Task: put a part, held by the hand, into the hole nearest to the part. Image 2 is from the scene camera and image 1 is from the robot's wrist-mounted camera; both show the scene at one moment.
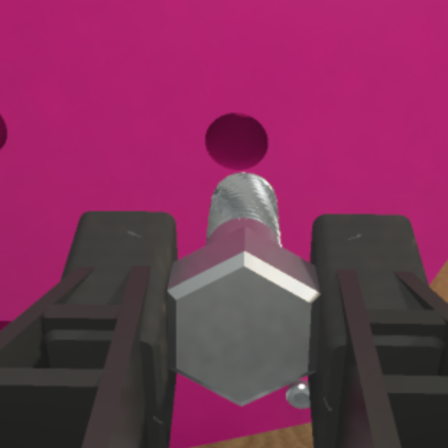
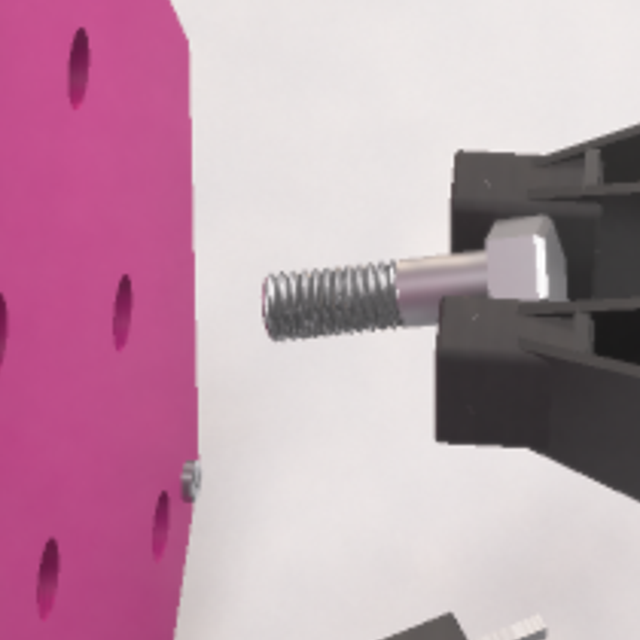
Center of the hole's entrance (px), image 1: (236, 142)
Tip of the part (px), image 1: (243, 202)
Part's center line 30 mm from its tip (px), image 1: (242, 319)
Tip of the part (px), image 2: (270, 308)
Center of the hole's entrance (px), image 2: (122, 313)
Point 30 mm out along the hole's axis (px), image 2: (386, 332)
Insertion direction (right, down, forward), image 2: [-0.99, -0.06, 0.08]
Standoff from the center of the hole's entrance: 16.5 mm
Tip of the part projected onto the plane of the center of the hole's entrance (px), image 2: (127, 297)
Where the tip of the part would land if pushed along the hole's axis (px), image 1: (252, 143)

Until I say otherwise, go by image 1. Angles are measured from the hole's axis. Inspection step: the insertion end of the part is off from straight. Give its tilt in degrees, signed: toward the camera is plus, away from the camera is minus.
-11°

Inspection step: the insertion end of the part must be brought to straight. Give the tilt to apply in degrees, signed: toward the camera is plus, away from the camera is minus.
11°

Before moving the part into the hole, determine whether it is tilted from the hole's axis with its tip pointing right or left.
Left
